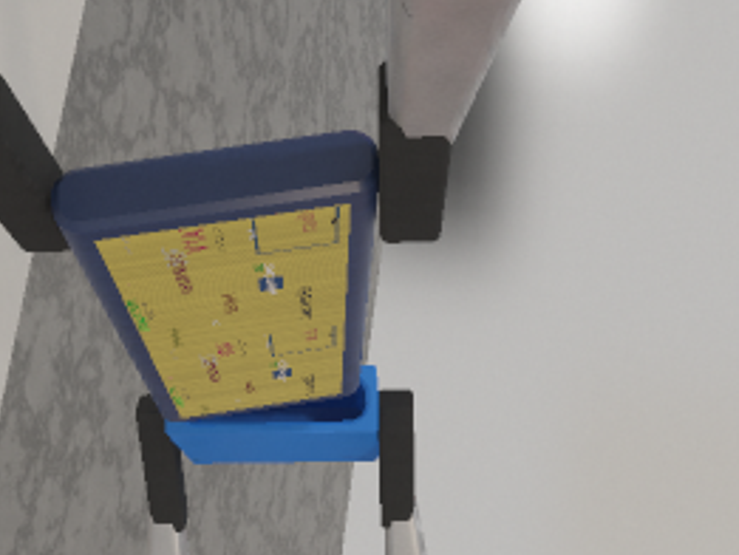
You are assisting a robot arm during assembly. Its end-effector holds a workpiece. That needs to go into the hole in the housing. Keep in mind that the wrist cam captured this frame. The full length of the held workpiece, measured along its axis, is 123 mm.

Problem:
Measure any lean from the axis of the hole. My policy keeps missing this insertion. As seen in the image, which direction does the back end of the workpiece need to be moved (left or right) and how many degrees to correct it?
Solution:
Left, 3 degrees
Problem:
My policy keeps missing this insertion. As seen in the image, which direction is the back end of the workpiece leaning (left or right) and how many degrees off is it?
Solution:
Right, 3 degrees
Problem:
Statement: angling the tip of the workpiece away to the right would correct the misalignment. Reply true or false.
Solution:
true
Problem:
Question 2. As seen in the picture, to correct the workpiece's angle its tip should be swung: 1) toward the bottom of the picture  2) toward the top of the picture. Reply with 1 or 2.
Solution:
2
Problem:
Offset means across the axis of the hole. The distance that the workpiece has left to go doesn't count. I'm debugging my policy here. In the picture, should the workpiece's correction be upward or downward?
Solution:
Upward
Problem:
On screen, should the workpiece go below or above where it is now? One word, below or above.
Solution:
above
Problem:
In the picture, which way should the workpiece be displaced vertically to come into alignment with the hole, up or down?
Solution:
Up
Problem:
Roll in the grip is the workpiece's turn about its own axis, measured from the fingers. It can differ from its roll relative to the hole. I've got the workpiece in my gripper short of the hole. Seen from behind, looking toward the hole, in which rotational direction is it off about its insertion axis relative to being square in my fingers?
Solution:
Counter-clockwise
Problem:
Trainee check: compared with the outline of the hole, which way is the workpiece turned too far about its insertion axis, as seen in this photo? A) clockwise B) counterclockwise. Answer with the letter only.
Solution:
B
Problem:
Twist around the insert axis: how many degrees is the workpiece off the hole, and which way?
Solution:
9°, counterclockwise
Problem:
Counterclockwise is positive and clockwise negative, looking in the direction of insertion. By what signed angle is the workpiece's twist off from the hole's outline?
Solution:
+9°
